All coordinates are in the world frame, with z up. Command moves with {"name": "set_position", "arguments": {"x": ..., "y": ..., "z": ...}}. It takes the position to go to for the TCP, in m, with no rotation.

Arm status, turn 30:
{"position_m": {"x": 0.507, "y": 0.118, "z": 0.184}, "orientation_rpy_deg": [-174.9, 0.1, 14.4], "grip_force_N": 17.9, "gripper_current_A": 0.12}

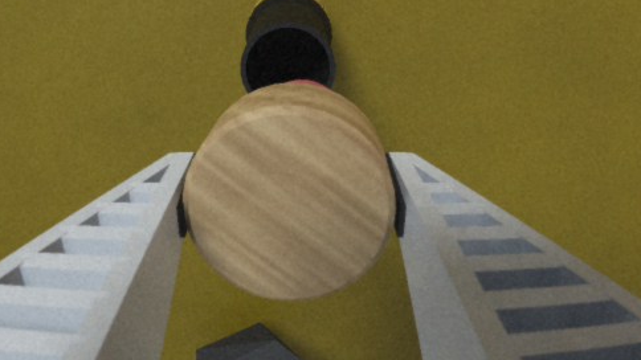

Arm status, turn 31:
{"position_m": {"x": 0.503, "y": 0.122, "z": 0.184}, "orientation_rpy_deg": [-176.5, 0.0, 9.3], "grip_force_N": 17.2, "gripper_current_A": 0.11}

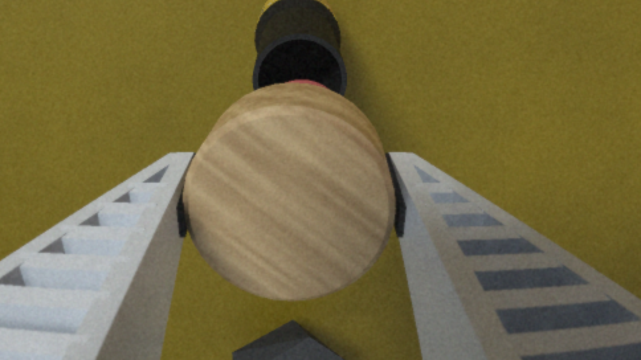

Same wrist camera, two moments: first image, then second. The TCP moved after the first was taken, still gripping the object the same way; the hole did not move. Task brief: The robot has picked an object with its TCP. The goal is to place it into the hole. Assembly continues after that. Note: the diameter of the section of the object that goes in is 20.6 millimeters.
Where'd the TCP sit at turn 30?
{"x": 0.507, "y": 0.118, "z": 0.184}

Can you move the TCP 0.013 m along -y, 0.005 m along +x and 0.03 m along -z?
{"name": "set_position", "arguments": {"x": 0.508, "y": 0.109, "z": 0.154}}
